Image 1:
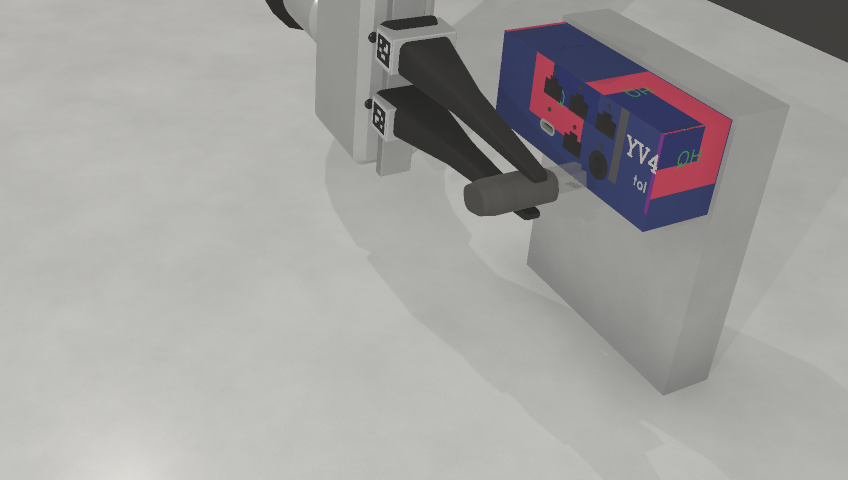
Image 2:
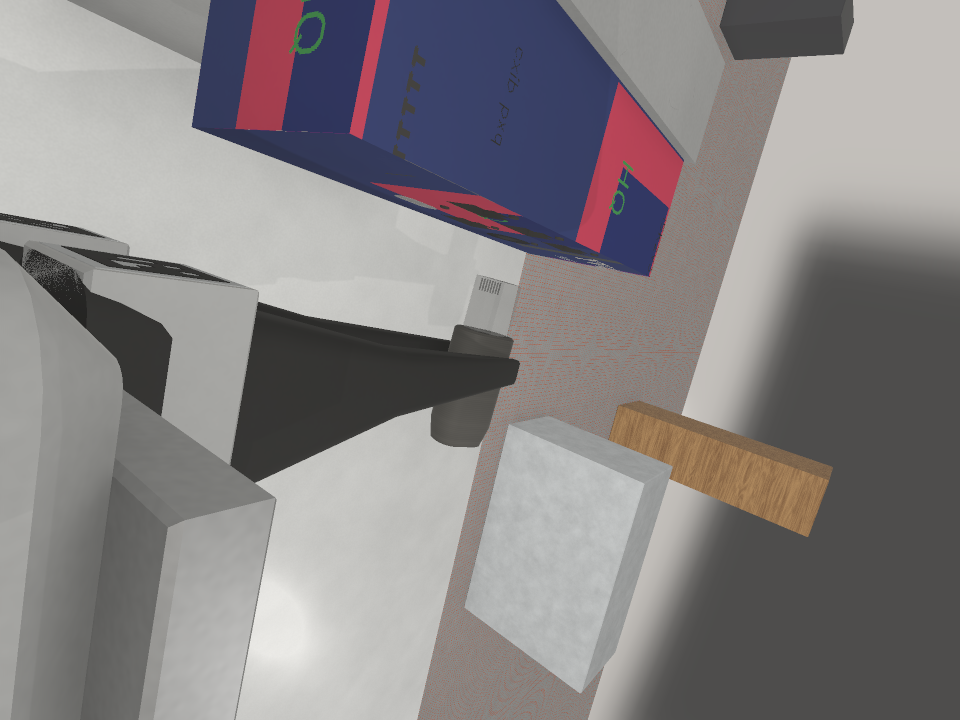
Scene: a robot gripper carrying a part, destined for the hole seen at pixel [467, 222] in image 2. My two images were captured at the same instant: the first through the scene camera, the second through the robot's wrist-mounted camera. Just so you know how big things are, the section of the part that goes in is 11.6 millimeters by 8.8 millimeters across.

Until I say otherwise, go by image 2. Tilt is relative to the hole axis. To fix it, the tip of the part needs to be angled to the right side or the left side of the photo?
It needs to be angled to the left side.
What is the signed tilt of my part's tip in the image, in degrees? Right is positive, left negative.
2°
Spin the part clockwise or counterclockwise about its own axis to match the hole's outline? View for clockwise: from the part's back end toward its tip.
clockwise
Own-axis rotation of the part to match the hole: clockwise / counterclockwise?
clockwise
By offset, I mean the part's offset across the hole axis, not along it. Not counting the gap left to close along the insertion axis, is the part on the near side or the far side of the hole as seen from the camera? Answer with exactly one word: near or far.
far
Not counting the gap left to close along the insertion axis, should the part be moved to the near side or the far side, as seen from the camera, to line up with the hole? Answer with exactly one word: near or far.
near
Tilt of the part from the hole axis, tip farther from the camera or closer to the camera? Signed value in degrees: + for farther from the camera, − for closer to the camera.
0
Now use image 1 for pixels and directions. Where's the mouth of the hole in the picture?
(571, 145)
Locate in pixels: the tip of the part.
(578, 176)
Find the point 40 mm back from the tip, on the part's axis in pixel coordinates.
(492, 196)
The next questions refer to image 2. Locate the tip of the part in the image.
(499, 280)
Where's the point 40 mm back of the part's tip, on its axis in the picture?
(462, 413)
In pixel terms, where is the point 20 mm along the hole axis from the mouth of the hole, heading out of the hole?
(448, 302)
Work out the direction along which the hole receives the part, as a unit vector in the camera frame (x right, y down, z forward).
[0.24, -0.96, -0.15]
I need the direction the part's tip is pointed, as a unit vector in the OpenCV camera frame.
[0.26, -0.95, -0.15]
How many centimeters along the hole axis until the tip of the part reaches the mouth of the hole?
1.2 cm
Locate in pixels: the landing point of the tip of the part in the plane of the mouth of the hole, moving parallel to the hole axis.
(509, 239)
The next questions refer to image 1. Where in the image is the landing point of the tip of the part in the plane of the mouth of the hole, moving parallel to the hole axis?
(601, 170)
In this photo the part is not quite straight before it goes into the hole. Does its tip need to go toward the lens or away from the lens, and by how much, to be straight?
Away from the lens, 2°
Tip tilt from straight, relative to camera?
2° toward the camera.
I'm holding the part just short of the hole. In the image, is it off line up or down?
down
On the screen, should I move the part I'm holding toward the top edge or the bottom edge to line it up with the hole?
top
